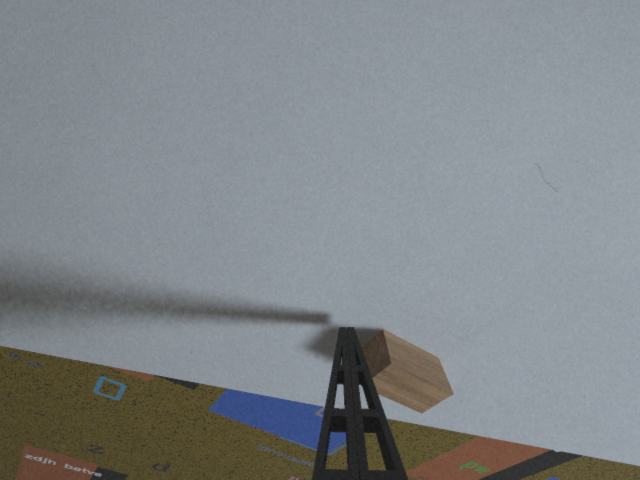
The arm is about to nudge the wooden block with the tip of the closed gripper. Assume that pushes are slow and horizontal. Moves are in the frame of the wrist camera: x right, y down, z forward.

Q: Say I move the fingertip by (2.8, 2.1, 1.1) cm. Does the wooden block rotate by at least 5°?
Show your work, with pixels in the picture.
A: The push goes from (346, 332) to (392, 361).
In the picture, it goes mostly right.
The center of mass is at (402, 371). Projected to the push's height, it's at (401, 367).
The push's line passes through the center of mass.
Pushing right, through the center of mass, slides it with almost no turn.
Answer: No.

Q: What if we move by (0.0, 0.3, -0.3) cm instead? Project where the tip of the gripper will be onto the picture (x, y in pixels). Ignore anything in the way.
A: (347, 339)
